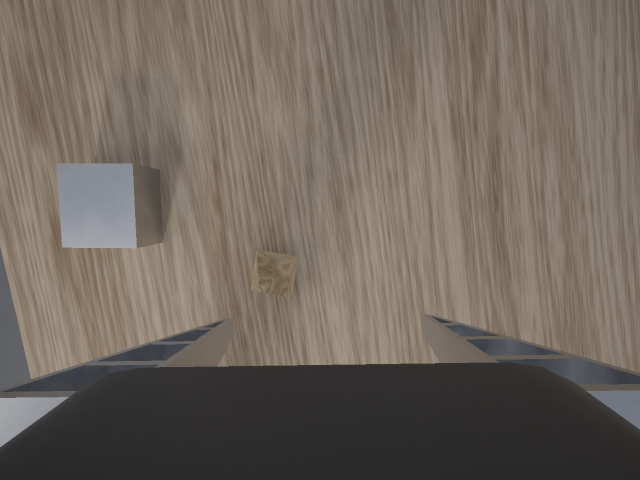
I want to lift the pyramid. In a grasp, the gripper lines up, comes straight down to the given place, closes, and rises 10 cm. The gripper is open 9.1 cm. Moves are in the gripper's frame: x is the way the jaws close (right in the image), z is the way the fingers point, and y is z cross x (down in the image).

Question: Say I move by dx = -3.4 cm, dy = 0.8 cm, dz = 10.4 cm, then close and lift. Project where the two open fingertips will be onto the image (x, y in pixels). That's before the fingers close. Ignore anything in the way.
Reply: [228, 291] and [342, 289]

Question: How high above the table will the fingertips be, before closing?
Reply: 2.0 cm

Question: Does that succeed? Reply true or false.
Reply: true

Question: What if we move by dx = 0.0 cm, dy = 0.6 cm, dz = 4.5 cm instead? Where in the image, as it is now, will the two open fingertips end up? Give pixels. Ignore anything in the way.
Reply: [255, 310] and [403, 307]

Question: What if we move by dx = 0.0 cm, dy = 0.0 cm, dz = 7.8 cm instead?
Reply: [264, 288] and [392, 285]

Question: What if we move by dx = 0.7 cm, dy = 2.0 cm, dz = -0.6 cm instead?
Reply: [246, 373] and [441, 370]

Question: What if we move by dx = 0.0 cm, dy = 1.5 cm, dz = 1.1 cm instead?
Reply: [240, 347] and [417, 344]

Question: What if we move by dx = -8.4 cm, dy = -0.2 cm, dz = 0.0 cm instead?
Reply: [63, 325] and [247, 322]

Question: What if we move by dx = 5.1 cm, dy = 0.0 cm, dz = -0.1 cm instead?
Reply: [338, 326] and [533, 322]

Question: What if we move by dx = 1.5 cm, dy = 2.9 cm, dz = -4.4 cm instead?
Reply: [244, 449] and [501, 447]

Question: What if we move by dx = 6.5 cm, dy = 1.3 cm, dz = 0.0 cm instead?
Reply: [369, 351] and [561, 348]
